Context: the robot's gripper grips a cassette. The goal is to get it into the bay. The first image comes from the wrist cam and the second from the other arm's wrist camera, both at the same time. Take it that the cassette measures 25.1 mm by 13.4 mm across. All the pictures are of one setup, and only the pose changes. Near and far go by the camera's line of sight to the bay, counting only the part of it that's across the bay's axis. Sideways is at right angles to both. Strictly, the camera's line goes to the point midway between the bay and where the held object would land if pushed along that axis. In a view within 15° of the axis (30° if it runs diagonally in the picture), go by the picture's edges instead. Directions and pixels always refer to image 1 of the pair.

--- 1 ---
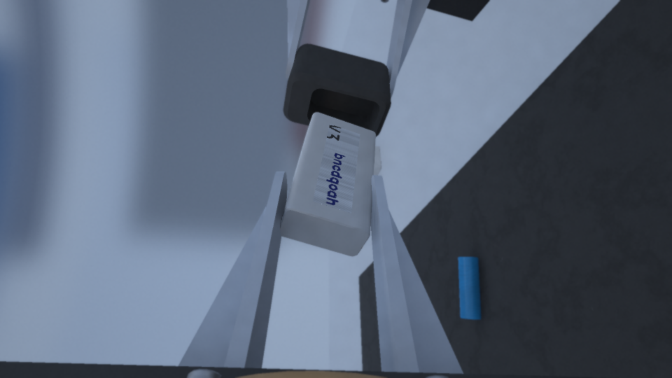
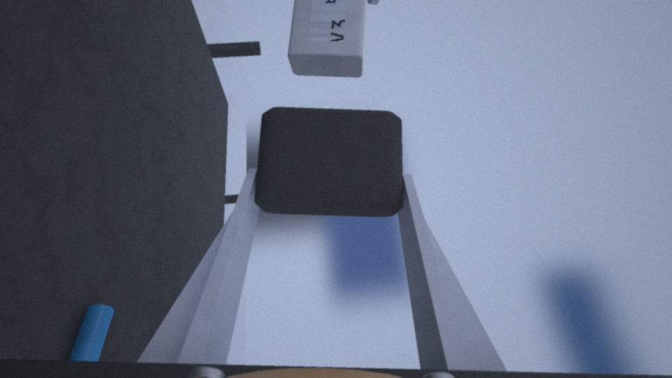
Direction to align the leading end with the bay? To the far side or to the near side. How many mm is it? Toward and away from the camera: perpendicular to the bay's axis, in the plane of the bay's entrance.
3 mm to the far side

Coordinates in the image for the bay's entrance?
(342, 112)

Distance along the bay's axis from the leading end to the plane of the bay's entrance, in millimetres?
19 mm

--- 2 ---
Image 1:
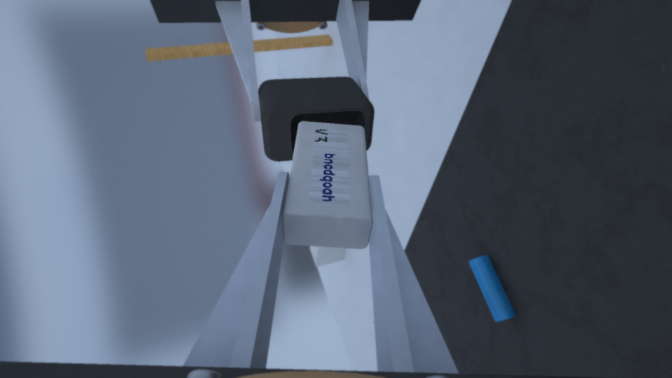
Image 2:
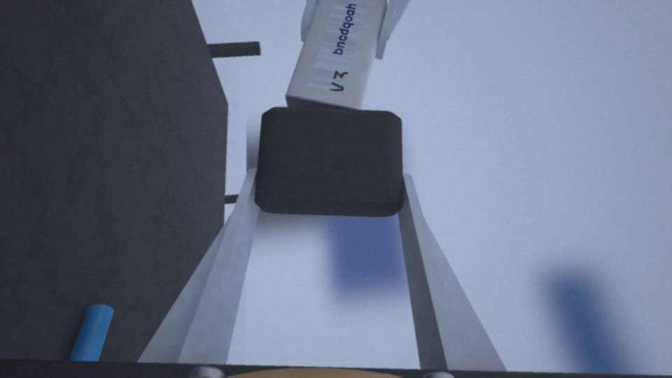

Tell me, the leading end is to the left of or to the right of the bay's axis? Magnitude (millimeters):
0 mm

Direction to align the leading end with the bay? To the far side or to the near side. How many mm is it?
0 mm

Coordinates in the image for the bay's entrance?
(328, 133)

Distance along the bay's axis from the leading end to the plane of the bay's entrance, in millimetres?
3 mm

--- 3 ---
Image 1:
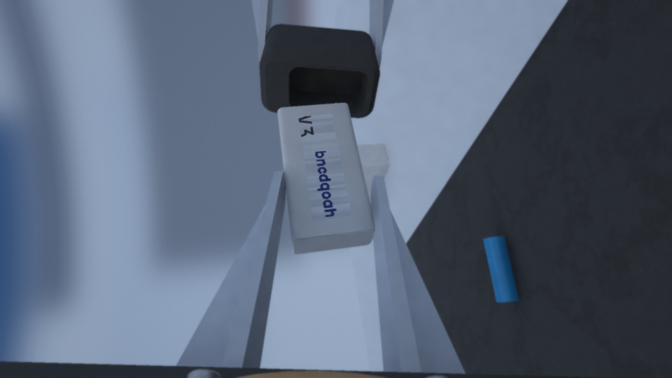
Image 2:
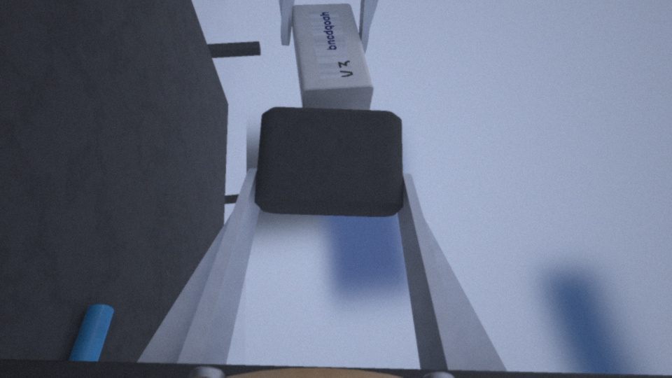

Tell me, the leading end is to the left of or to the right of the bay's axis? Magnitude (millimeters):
5 mm left

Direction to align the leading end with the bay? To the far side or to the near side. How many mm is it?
5 mm to the near side

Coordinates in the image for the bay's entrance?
(327, 91)

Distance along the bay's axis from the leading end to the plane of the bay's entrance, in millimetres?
10 mm

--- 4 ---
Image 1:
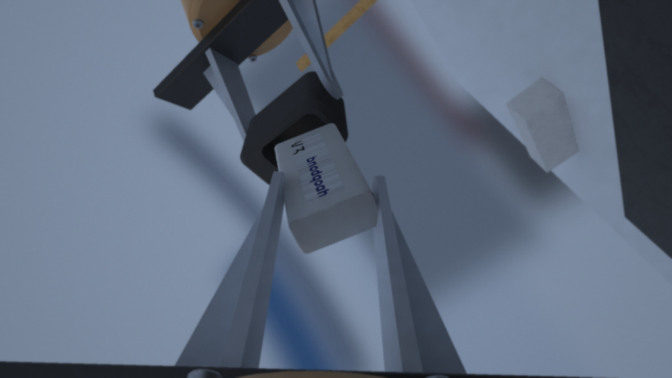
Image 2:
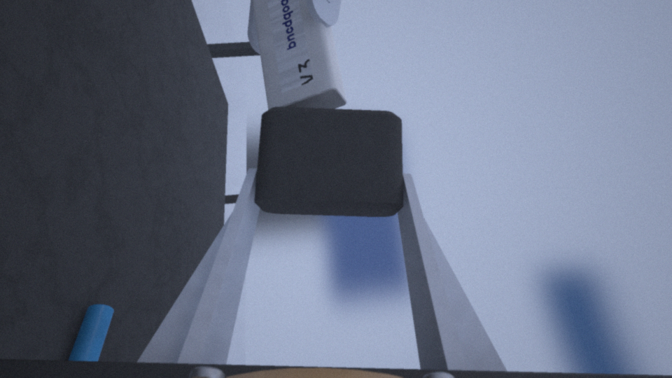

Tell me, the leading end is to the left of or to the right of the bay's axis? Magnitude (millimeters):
4 mm right

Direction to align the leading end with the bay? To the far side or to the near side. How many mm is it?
3 mm to the far side

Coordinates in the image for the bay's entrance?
(298, 145)

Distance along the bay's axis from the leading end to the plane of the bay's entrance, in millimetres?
5 mm

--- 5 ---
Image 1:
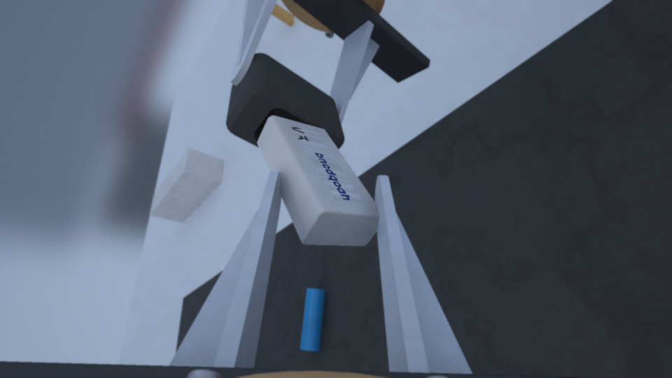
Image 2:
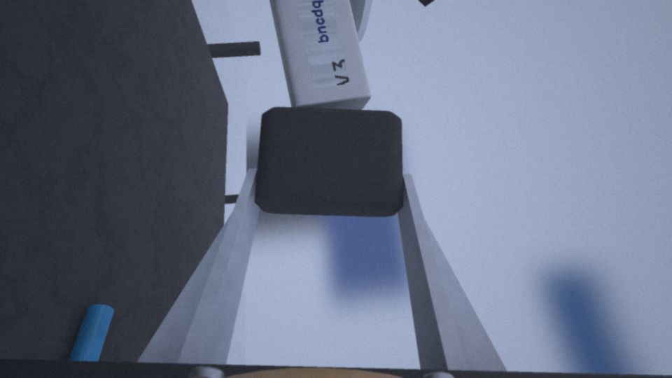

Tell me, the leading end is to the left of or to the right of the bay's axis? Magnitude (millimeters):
1 mm left

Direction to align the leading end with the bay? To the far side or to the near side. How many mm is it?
4 mm to the far side

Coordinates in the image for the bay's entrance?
(294, 139)

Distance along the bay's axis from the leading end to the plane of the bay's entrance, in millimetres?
4 mm
